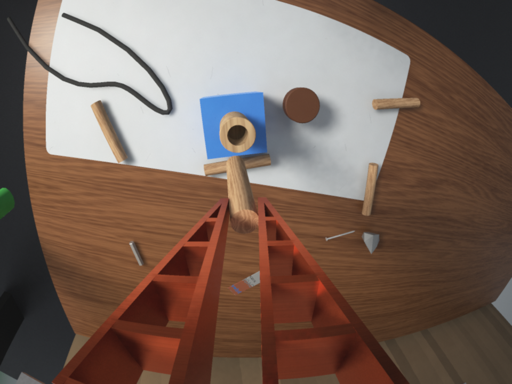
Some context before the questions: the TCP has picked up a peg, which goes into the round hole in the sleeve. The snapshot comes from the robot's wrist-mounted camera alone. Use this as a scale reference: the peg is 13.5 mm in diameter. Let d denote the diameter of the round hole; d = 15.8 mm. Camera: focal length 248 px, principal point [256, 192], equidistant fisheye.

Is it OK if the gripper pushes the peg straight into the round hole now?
Not yet. Swing the peg's tail end 3.0° toward the top of the picture, pivoting on its tip. Shift the peg 3 mm to the right and 20 mm toward the top of the picture. Then slide it straight in.
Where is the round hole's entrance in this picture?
[237, 135]
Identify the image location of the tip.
[235, 164]
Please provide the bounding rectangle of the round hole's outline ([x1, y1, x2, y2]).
[227, 124, 248, 145]
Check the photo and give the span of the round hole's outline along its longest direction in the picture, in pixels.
21
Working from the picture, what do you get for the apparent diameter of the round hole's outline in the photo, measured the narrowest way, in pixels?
21
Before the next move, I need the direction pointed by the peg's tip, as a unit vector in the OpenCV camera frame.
[-0.13, -0.45, 0.88]
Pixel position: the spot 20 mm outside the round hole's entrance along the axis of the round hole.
[240, 141]
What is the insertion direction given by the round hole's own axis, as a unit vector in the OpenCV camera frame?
[-0.14, -0.41, 0.90]
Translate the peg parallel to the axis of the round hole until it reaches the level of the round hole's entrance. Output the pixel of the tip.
[234, 161]
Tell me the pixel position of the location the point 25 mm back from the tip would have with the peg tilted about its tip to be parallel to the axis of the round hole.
[237, 176]
